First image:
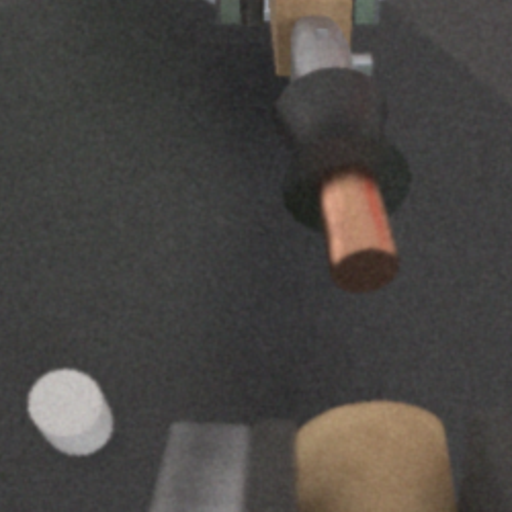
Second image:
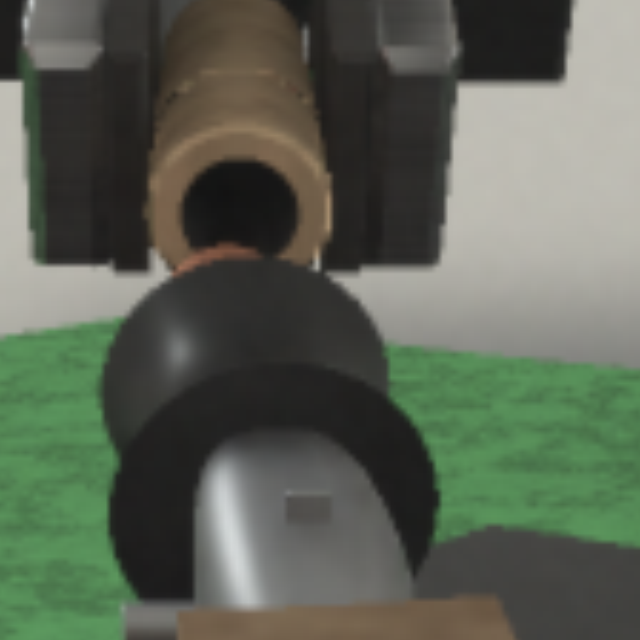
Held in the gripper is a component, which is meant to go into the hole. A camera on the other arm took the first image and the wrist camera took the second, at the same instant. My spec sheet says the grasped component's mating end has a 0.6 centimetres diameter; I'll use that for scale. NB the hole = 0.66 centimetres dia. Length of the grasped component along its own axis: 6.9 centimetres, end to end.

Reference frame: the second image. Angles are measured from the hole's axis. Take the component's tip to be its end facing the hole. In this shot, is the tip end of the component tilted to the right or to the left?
It's tilted to the left.
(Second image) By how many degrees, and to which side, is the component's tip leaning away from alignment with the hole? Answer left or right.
4.5 degrees, left
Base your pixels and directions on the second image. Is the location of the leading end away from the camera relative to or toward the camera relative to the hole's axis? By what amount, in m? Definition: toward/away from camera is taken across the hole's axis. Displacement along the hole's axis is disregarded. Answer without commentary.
Toward, 0.0008 m
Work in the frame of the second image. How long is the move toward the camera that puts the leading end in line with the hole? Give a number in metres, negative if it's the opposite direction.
-0.0008
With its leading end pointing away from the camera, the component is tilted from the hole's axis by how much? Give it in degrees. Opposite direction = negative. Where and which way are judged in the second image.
-0.2
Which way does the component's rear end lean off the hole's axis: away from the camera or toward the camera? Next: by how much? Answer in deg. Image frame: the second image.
Away, 0.2°
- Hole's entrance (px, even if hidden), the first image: (369, 437)
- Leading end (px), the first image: (365, 271)
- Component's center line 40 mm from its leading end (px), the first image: (313, 37)
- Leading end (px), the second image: (224, 301)
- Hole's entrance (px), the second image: (239, 215)
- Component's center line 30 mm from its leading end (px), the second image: (296, 603)
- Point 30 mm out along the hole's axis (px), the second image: (247, 440)
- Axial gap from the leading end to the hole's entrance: 0.0157 m
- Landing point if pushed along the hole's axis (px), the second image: (223, 201)
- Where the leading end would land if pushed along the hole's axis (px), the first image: (382, 431)
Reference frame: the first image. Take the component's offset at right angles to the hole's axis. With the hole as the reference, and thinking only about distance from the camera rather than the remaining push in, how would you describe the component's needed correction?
Further from the camera
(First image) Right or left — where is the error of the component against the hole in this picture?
Right
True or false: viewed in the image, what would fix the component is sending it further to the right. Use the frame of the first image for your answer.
False
